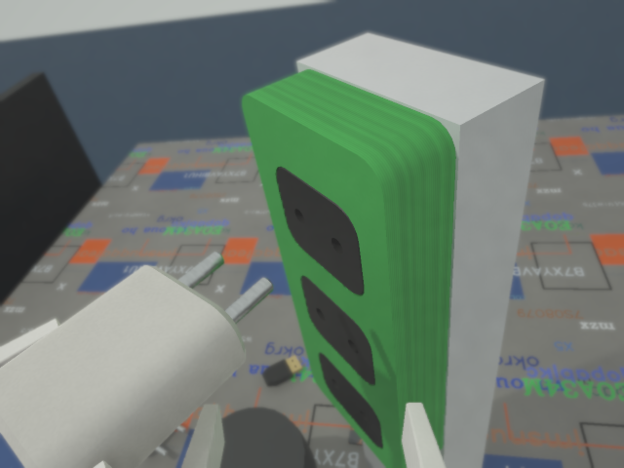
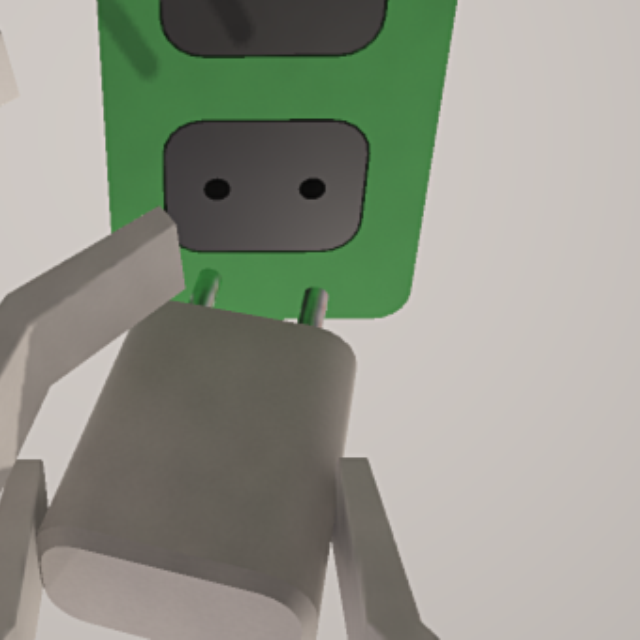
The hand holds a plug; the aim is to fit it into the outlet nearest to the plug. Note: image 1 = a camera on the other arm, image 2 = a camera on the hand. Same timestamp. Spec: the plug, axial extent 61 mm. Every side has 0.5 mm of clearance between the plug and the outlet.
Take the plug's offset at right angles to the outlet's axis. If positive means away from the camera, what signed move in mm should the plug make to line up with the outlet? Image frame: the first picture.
+3.5 mm
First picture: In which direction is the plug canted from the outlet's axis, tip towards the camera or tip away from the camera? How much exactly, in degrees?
Away, 12°
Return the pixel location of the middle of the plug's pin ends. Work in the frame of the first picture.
(243, 269)
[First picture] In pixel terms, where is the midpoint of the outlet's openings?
(317, 230)
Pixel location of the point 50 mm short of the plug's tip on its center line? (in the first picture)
(73, 411)
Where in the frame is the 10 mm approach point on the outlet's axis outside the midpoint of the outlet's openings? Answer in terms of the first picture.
(289, 246)
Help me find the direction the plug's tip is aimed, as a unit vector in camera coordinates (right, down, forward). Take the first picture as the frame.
[0.64, -0.55, 0.54]
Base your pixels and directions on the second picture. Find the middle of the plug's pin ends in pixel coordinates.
(263, 285)
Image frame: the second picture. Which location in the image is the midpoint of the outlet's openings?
(264, 189)
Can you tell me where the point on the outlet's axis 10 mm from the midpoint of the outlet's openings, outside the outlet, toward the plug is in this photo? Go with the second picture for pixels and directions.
(268, 219)
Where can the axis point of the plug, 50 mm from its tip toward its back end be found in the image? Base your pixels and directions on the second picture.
(190, 531)
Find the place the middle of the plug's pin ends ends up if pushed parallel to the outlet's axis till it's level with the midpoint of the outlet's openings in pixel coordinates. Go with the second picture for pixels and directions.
(253, 201)
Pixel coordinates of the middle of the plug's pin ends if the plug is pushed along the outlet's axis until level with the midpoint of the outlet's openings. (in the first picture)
(320, 226)
